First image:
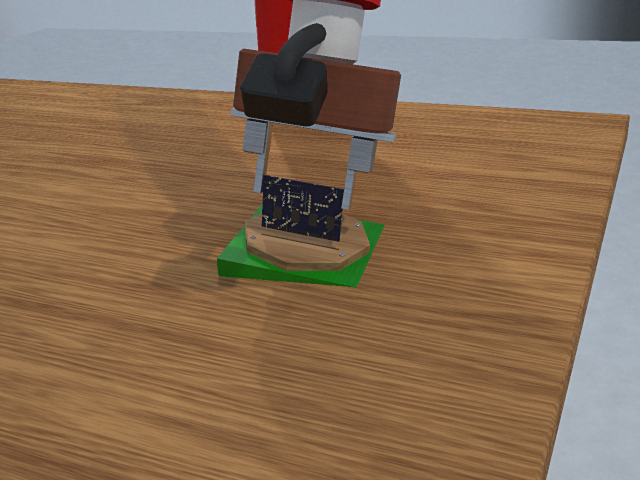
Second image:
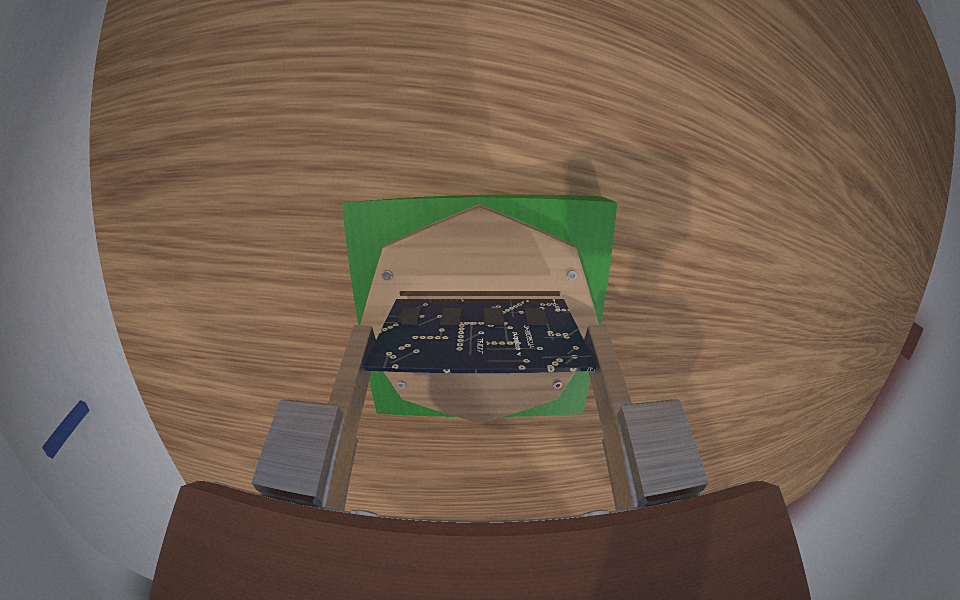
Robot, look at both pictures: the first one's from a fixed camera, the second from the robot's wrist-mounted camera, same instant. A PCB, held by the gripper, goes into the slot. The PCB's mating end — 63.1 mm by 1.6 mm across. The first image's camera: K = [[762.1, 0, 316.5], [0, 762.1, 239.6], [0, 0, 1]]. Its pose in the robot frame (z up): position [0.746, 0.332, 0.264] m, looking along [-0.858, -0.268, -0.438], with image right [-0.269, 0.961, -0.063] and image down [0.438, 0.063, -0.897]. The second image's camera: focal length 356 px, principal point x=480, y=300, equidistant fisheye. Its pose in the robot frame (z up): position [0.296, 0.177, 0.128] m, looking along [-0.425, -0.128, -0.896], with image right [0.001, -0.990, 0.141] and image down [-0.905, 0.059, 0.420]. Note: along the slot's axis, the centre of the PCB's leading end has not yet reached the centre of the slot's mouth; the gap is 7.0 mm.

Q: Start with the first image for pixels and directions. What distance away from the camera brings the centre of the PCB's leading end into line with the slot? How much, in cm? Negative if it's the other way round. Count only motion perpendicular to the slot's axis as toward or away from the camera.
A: +0.02

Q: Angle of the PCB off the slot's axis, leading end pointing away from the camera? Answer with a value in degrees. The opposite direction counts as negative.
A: 0

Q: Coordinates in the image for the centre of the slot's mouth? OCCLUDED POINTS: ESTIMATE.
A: x=299, y=241

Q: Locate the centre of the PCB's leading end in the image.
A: x=300, y=233

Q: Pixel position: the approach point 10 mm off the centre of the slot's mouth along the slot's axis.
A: x=300, y=230

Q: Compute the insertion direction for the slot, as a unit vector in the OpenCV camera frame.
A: [-0.07, 0.88, 0.47]

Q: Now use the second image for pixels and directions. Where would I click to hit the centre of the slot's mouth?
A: x=479, y=293

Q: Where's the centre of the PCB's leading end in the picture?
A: x=480, y=300

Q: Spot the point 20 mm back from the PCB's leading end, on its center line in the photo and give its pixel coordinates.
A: x=480, y=326

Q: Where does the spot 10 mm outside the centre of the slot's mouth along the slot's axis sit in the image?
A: x=479, y=304

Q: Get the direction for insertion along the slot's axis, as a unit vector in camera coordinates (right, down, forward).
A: [0.00, -0.42, 0.91]

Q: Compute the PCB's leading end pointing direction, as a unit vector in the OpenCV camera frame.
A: [0.00, -0.42, 0.91]

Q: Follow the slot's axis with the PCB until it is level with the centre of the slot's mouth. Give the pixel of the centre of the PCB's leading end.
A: x=480, y=292

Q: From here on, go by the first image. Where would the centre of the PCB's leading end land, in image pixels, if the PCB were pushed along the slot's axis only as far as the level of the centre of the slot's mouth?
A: x=299, y=241
